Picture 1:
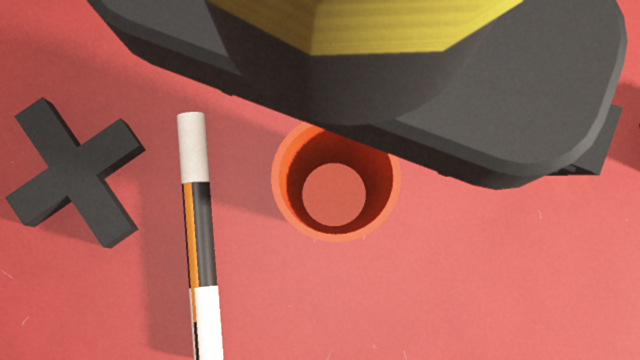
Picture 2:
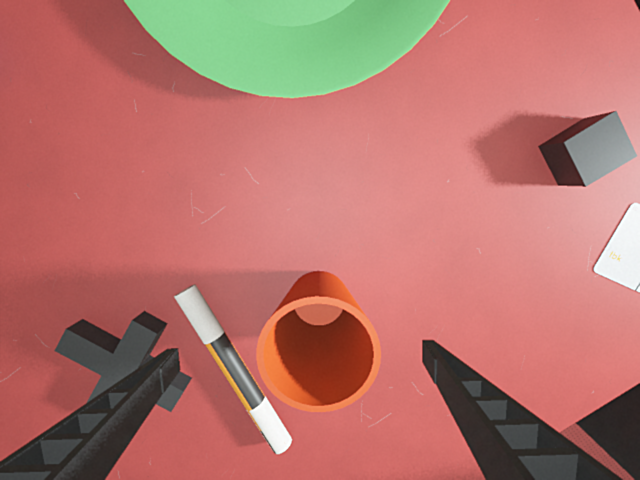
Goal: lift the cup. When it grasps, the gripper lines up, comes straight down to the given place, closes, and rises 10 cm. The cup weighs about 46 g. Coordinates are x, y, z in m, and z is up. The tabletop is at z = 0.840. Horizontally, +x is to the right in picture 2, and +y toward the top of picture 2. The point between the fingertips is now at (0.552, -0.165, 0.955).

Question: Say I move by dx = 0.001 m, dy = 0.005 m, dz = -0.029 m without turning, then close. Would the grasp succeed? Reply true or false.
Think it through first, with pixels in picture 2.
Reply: Open fingertips: (204, 317) and (406, 310)
Their height above the table: 0.086 m
Way in: clear.
Between the pads: nothing. They close 0.003 m short of it.
Answer: false

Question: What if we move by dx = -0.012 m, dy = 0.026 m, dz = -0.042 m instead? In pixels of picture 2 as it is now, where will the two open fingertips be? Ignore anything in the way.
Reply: (184, 269) and (376, 262)

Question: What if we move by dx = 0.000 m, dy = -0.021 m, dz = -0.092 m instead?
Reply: (235, 317) and (380, 312)
